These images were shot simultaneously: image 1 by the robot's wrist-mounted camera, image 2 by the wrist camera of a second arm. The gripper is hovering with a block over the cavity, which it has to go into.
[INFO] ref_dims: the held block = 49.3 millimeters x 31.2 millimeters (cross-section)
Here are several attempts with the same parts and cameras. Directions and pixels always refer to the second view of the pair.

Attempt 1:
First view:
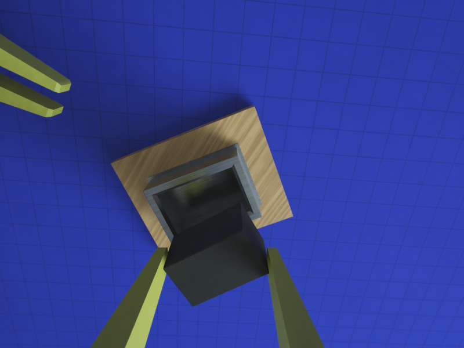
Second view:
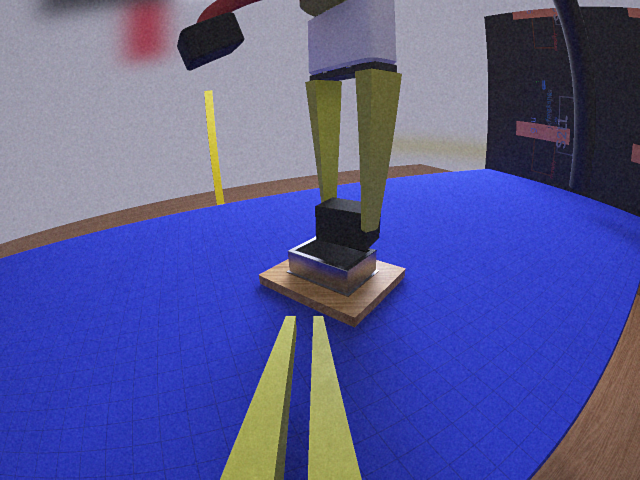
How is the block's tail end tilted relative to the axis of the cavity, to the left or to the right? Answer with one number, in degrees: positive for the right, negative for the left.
+1

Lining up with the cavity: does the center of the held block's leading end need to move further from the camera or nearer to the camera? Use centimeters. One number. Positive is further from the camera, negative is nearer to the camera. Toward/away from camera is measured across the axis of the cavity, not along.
-2.01

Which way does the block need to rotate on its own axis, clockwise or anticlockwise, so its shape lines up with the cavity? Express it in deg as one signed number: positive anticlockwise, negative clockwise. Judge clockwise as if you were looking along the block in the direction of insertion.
-8

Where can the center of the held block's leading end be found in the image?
(348, 239)

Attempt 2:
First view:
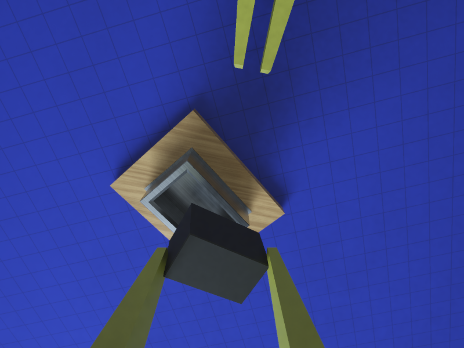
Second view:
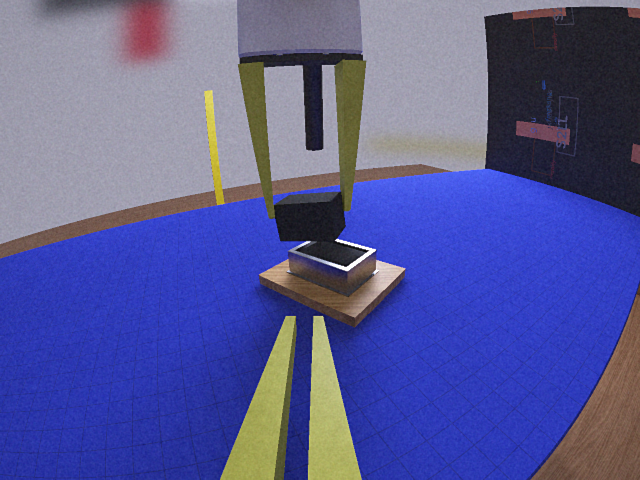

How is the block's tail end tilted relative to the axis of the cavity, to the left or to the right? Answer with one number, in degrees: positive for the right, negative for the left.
-6

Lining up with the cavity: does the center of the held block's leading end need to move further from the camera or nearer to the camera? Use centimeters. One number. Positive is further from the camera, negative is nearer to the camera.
-0.72

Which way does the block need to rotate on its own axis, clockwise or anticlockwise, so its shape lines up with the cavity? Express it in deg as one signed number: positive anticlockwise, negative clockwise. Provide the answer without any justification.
-19

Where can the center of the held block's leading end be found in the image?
(313, 234)

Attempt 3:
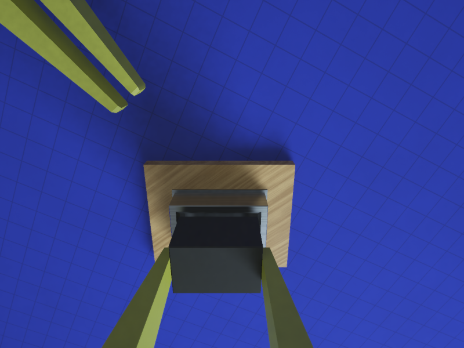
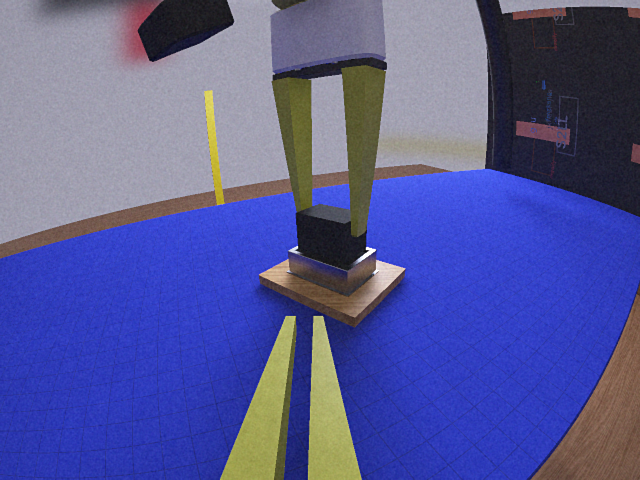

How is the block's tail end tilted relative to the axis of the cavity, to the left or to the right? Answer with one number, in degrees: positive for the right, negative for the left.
0

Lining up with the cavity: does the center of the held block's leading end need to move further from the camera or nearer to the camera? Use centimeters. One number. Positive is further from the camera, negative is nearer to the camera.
0.00

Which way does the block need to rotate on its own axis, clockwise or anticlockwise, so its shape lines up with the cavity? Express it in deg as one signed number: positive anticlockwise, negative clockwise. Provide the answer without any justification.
0

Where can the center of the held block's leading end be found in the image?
(331, 248)

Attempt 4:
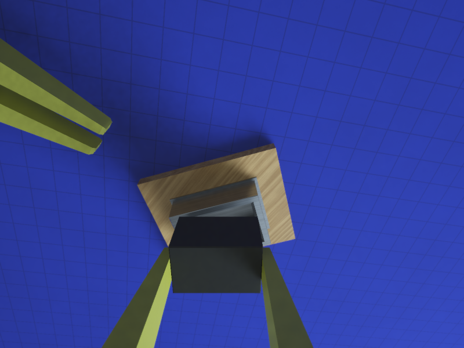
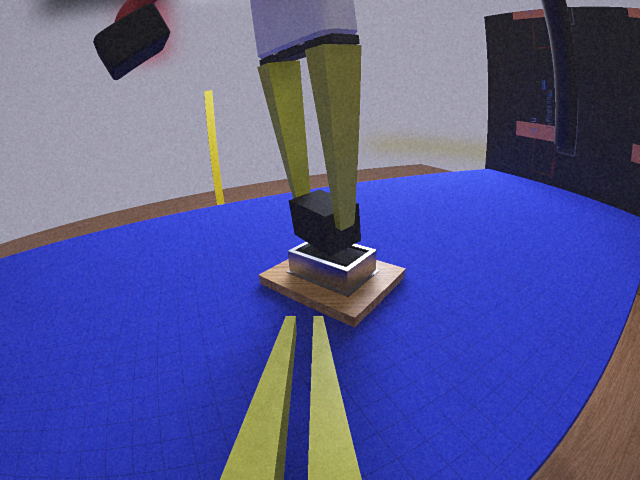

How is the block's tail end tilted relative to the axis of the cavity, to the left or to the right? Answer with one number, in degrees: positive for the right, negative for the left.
-4

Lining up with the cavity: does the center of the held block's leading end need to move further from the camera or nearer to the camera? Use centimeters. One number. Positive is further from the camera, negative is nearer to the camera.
+0.55

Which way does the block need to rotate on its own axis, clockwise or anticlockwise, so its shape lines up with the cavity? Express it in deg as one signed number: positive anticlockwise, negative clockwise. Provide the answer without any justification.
+15

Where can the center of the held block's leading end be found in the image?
(326, 238)

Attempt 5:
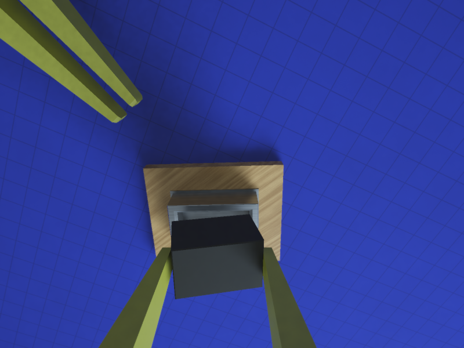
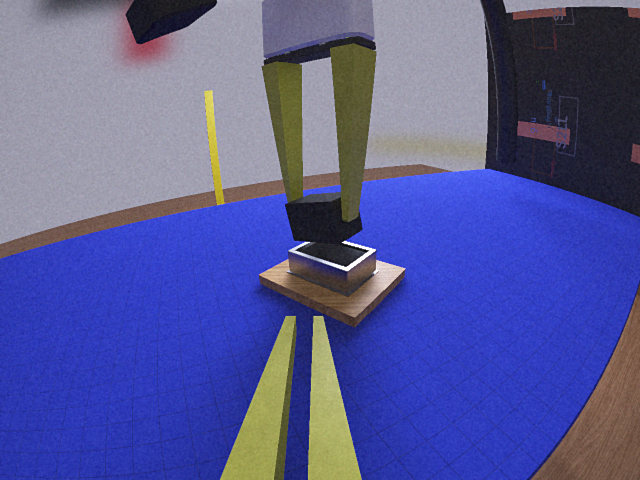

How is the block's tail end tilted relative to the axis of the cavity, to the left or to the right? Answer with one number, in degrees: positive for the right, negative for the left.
-10

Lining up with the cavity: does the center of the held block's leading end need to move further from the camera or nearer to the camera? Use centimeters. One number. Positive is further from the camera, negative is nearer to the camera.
+0.43

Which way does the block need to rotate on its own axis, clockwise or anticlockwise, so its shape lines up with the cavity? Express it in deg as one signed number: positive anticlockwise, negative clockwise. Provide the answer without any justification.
+2

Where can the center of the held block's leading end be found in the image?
(327, 235)

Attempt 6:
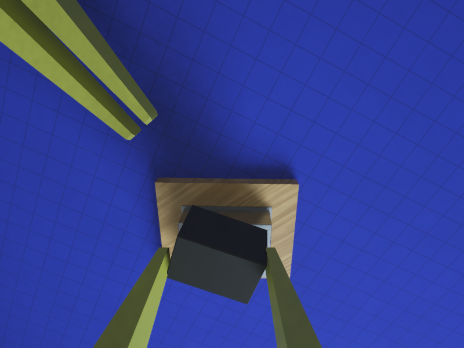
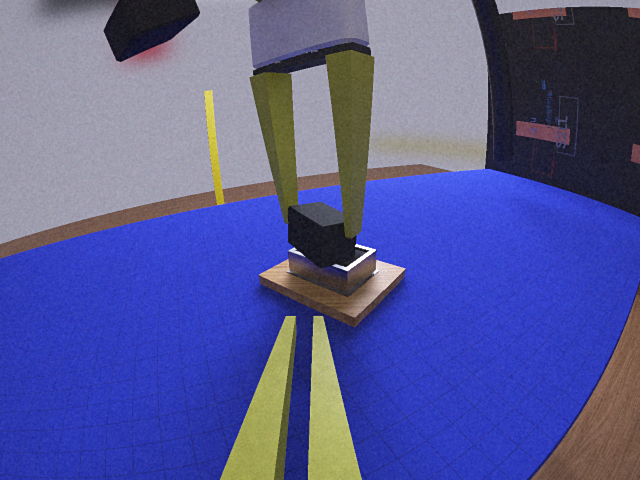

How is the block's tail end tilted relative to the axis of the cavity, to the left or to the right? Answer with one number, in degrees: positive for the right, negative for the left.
+5

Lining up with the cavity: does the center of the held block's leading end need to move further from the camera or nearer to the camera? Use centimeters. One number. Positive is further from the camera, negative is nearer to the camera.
+1.40

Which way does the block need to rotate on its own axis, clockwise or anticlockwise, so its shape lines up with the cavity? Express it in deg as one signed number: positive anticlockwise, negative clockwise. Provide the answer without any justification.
+18

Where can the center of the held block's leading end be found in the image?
(319, 250)
